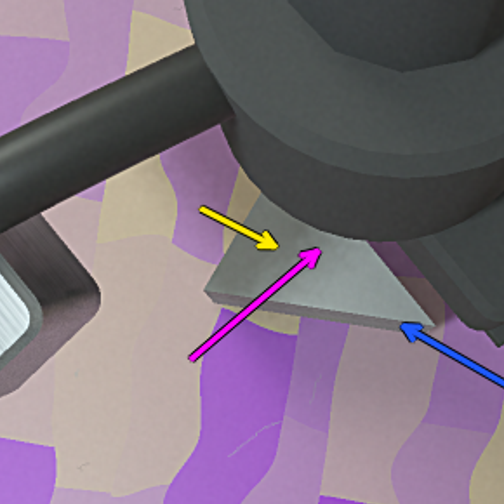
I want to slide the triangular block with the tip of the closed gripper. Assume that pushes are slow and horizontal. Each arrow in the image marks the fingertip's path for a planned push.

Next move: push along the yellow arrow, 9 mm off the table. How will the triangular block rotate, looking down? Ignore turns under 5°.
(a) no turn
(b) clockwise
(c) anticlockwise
a
